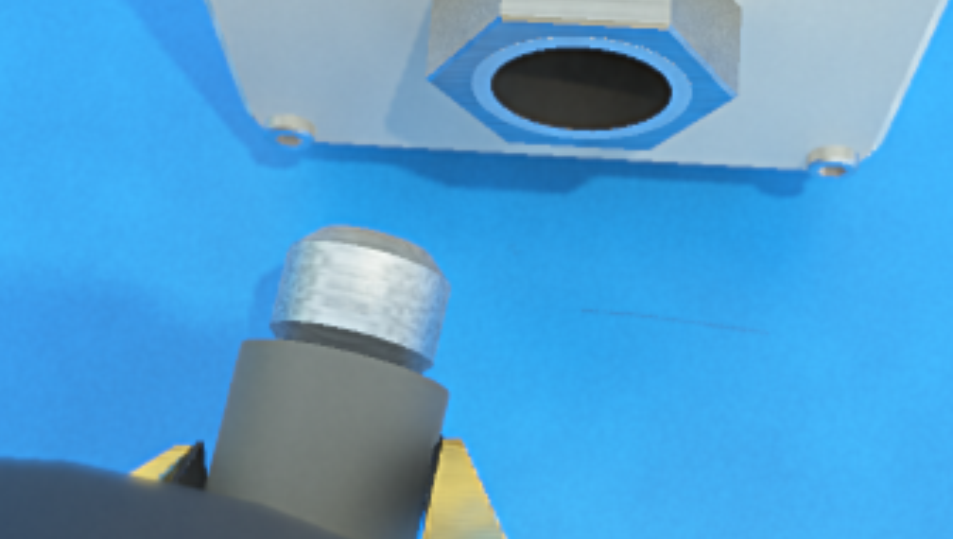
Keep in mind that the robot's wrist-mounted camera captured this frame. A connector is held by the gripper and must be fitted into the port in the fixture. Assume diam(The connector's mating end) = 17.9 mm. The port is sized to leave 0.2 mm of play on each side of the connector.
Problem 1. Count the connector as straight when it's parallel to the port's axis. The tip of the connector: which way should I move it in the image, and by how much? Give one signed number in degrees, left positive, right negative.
8.2°

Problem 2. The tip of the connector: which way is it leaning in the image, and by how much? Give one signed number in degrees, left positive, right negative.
-8.2°

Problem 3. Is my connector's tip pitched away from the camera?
No.

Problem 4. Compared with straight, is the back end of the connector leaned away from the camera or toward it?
Away from the camera

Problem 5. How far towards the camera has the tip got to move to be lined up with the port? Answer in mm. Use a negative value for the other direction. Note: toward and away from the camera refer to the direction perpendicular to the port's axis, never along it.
+16

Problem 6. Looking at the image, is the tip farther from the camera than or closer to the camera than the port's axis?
farther

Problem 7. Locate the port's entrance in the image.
(581,90)

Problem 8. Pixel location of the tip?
(375,245)

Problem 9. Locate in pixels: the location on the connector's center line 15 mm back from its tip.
(343,379)

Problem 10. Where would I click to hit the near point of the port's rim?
(590,47)

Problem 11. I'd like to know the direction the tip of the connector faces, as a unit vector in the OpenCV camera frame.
[0.22, -0.97, 0.13]

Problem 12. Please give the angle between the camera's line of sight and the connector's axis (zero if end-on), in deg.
75.8

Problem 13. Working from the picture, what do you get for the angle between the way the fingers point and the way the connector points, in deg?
65.7

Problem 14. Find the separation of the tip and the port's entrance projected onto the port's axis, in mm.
12

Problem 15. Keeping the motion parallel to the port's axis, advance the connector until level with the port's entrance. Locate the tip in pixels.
(385,141)

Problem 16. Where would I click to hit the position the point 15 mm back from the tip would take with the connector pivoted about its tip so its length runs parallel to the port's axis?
(363,379)

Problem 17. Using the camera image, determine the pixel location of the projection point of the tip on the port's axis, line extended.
(573,203)
